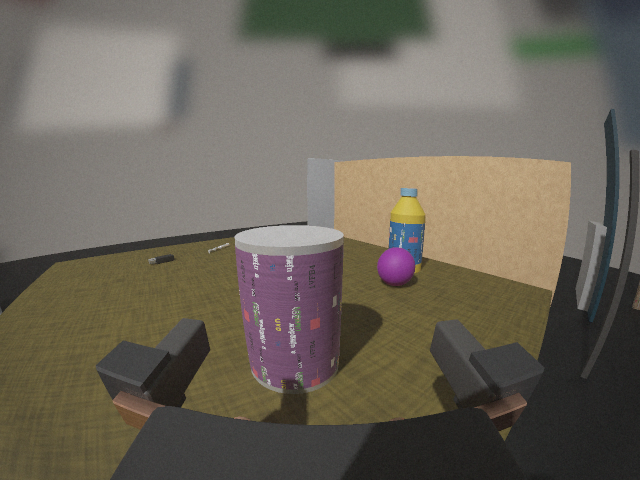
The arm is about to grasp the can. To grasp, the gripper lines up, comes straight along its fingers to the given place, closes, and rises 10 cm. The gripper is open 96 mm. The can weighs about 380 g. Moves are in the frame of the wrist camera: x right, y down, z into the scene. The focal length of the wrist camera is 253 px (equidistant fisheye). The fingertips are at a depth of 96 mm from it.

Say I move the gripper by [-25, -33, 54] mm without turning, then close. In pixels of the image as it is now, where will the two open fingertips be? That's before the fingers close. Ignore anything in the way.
[205, 252] and [358, 254]

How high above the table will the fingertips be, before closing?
102 mm

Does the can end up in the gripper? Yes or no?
No
